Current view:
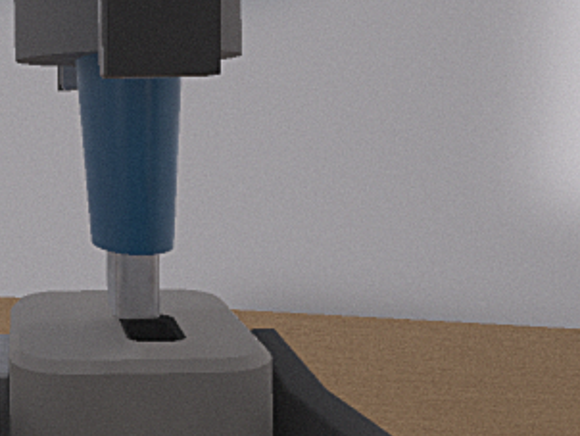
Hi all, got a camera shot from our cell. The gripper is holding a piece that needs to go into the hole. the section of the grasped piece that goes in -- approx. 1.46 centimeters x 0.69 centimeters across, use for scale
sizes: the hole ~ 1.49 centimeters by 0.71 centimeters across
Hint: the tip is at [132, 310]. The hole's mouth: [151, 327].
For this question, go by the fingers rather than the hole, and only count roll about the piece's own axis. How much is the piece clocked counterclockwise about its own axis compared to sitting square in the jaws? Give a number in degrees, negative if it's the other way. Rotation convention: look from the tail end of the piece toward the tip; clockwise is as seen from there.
-5
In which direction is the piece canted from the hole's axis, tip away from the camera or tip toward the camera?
Toward
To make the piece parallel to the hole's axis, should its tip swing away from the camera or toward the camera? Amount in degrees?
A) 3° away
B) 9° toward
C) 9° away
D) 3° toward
A
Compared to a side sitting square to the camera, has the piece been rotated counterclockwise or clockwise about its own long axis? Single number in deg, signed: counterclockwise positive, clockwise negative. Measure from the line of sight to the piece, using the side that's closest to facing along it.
7
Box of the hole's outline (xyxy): [122, 315, 182, 340]
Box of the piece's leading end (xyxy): [107, 301, 160, 319]
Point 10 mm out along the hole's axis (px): [150, 262]
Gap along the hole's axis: 2.4 mm
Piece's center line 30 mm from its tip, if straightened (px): [130, 117]
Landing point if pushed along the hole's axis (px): [133, 325]
